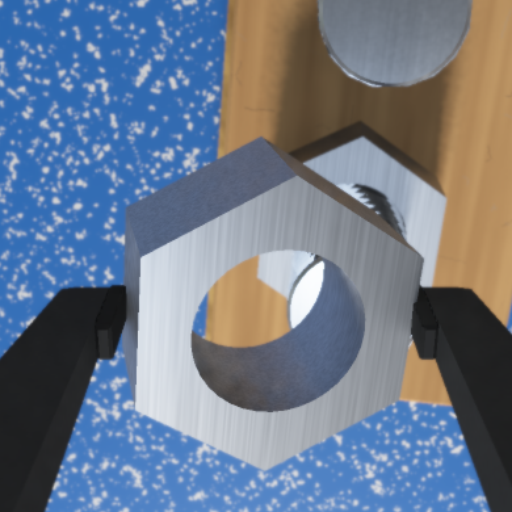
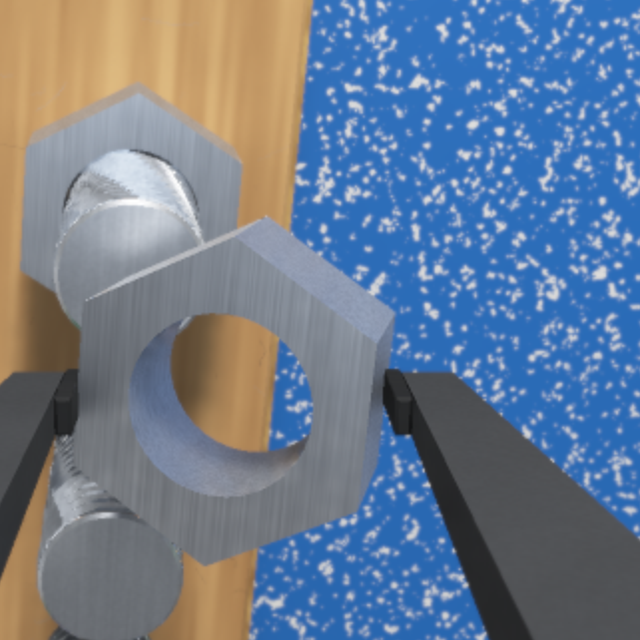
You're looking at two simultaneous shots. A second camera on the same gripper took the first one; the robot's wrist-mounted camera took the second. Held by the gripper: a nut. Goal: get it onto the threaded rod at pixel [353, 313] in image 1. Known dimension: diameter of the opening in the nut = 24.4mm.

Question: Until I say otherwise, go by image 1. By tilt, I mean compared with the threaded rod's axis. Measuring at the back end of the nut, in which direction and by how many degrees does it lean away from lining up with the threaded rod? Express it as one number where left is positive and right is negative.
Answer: -17.5°

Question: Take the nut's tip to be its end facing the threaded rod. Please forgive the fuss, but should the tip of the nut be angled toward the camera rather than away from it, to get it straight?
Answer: No

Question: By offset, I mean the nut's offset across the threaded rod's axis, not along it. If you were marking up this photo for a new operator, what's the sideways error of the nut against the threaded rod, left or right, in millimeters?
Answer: Left, 17.7 mm

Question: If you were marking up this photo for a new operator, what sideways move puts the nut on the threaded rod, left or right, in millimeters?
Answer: Right, 17.7 mm

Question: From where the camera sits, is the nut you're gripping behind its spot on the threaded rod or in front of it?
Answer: In front
